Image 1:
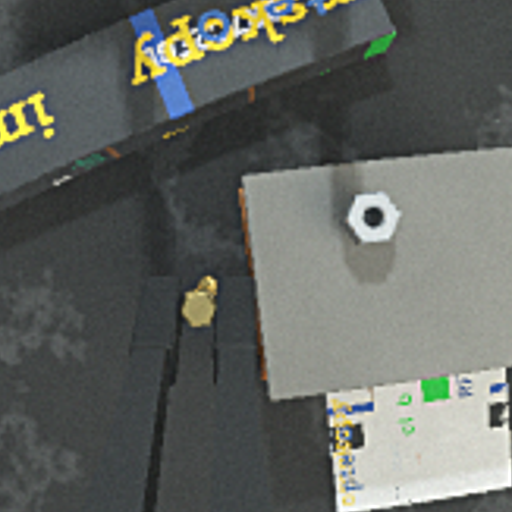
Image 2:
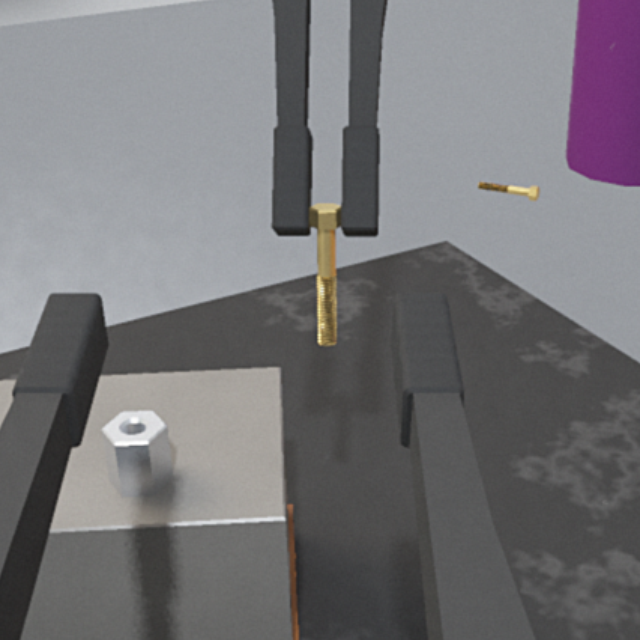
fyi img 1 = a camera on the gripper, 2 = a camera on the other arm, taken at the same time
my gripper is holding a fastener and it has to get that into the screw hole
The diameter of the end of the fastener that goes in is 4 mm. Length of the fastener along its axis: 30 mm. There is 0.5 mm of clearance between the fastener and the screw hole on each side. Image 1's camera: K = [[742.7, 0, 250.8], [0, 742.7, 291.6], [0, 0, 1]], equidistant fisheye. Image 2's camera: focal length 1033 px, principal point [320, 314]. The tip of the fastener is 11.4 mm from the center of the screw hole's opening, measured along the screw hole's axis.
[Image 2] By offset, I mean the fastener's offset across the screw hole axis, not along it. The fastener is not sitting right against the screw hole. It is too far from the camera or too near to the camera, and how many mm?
Too far from the camera, by 8 mm.
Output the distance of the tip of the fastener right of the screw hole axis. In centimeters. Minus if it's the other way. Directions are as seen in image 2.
4.2
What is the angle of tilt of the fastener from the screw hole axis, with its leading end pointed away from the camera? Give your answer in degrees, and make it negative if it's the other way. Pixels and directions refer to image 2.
-7.1
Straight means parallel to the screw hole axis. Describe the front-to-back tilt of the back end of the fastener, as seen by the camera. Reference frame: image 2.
Leaning away from the camera
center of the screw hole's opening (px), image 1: [373, 217]
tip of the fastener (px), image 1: [208, 285]
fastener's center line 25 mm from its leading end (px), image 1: [200, 305]
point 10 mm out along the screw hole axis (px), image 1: [380, 214]
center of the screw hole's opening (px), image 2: [134, 426]
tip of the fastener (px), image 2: [327, 342]
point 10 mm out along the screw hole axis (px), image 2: [128, 385]
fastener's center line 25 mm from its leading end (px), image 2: [326, 229]
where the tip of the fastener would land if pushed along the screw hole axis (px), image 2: [328, 387]
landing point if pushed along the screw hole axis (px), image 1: [210, 283]
